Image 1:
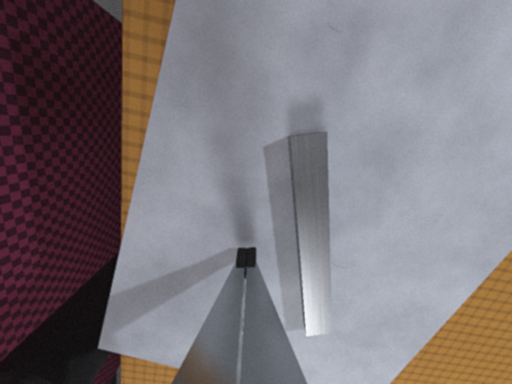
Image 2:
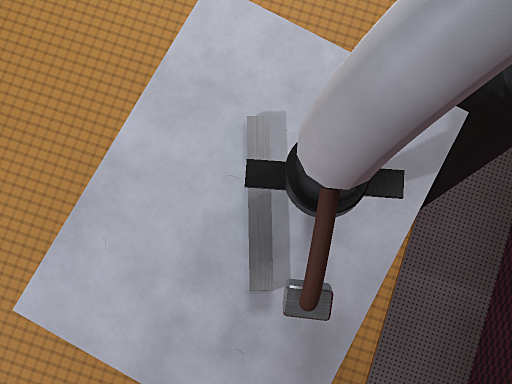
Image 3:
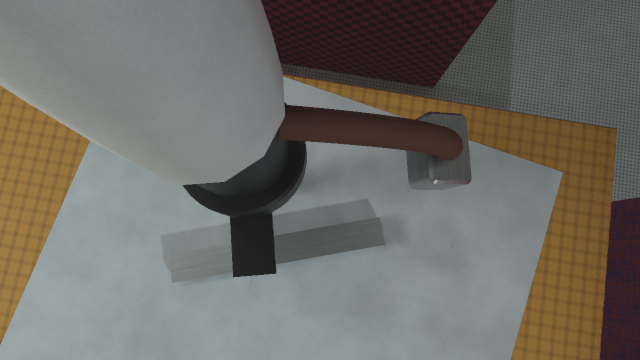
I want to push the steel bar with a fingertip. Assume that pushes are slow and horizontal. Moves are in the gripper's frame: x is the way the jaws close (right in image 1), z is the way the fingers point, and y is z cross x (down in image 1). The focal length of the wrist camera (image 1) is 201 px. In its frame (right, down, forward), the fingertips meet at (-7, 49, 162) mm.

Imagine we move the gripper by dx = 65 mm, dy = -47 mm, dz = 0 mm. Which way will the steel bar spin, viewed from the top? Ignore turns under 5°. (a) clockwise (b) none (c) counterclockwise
a

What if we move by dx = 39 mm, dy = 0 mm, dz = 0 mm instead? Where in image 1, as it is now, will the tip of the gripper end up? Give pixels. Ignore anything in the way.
(296, 250)
